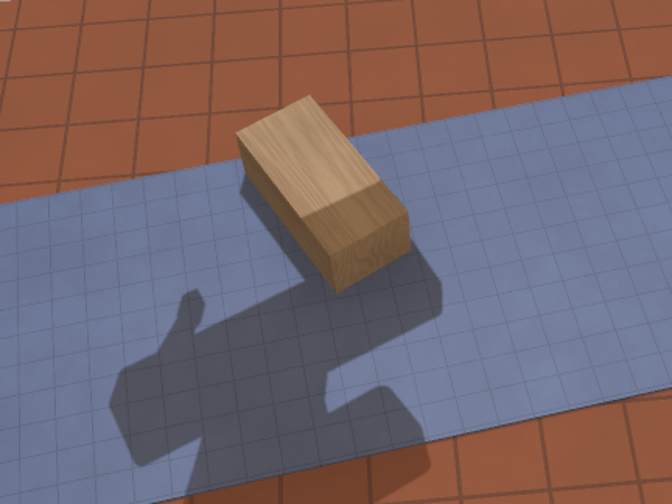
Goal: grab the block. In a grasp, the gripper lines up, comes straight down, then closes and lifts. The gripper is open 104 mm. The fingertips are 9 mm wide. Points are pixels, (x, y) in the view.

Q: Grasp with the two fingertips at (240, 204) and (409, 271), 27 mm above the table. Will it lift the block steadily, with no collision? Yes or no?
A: No
